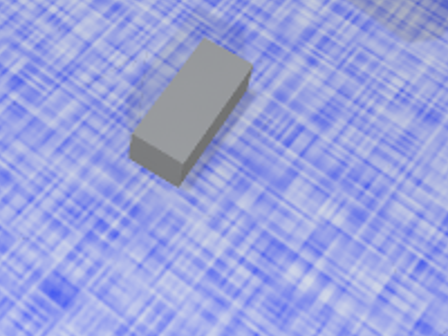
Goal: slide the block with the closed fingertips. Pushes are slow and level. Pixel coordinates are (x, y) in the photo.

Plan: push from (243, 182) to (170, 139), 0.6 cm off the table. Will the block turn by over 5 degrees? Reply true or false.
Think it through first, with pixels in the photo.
In the photo, it goes mostly left.
The center of mass is at (191, 111).
The push's line passes below the center of mass.
Pushing left, below the center of mass, turns it clockwise.
Answer: true
